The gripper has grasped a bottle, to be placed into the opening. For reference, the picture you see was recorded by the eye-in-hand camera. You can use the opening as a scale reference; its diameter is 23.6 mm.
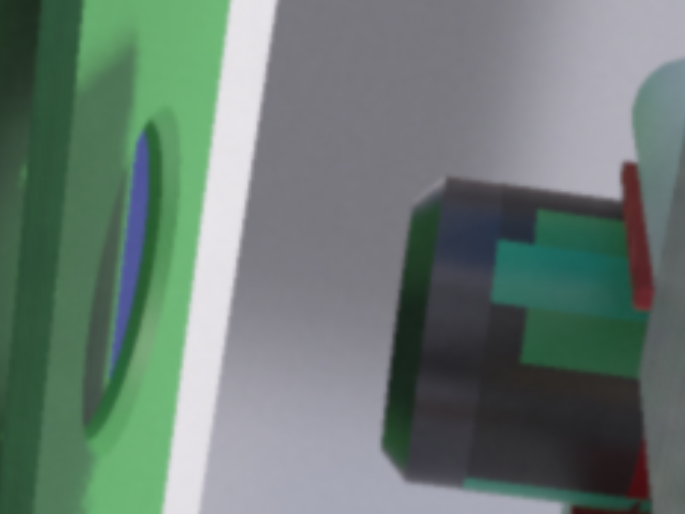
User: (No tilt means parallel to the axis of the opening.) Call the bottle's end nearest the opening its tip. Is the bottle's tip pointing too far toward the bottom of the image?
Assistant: Yes
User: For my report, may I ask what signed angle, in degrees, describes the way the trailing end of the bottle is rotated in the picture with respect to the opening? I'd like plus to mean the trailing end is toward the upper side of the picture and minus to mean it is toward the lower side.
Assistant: +3°
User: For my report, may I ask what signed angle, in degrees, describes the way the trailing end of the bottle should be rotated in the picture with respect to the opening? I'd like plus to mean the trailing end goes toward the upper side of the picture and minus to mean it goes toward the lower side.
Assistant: -3°
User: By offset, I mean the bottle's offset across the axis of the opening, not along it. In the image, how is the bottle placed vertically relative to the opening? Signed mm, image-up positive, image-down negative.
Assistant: +1 mm
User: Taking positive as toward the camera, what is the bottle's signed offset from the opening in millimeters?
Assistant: +3 mm
